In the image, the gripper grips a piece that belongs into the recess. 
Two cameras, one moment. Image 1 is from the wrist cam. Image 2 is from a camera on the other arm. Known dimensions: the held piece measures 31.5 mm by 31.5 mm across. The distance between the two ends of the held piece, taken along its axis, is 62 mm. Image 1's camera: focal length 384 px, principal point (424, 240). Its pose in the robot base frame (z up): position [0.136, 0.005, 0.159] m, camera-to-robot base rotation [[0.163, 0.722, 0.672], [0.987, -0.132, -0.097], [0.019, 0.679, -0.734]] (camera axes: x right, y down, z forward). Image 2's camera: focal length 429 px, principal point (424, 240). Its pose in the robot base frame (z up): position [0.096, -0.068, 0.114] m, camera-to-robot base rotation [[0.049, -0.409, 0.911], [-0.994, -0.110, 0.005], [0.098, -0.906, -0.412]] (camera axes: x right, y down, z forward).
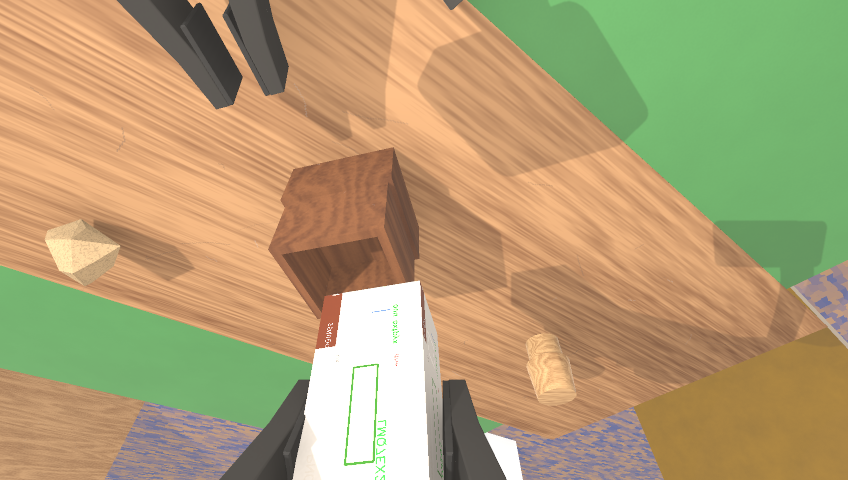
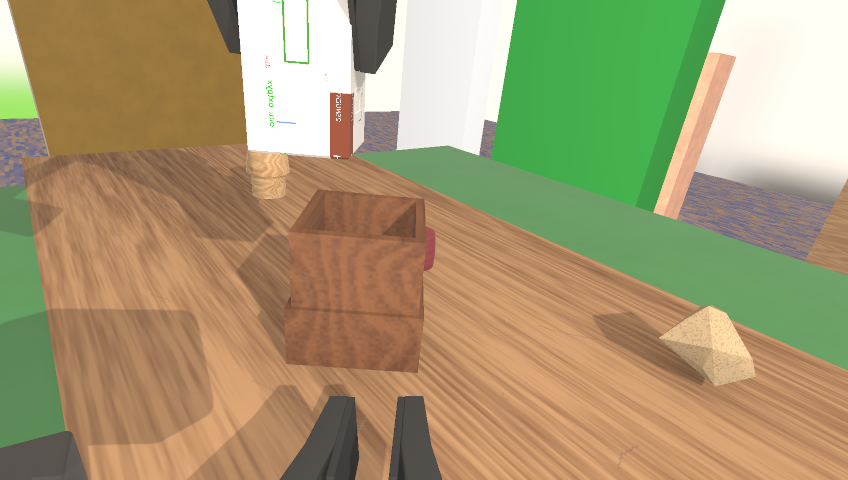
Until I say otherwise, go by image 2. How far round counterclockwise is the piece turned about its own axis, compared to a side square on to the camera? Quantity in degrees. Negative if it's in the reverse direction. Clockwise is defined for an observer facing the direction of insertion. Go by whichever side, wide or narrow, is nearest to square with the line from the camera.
-14.4
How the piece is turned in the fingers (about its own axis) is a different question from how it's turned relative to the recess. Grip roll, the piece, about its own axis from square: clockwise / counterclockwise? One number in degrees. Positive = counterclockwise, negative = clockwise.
10.2
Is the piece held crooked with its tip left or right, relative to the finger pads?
Right
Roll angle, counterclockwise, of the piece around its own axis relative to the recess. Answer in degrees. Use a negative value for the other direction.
-1.7
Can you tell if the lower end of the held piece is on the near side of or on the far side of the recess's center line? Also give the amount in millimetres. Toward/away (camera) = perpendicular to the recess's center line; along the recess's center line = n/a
Near side, 2 mm
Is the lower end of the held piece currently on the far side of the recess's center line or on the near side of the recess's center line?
Near side
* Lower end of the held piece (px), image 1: (384, 313)
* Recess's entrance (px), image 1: (346, 278)
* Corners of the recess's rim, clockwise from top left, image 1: (281, 254), (377, 236), (404, 299), (321, 313)
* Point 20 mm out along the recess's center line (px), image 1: (339, 319)
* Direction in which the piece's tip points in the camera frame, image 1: [-0.04, -0.70, 0.71]
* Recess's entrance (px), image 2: (365, 213)
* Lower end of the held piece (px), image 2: (311, 147)
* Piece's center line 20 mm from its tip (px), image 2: (310, 86)
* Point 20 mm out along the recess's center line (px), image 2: (367, 161)
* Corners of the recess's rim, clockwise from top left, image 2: (324, 192), (415, 200), (415, 238), (302, 228)
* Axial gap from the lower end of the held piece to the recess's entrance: 24 mm
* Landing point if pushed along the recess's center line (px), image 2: (312, 213)
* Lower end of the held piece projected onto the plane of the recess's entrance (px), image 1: (388, 263)
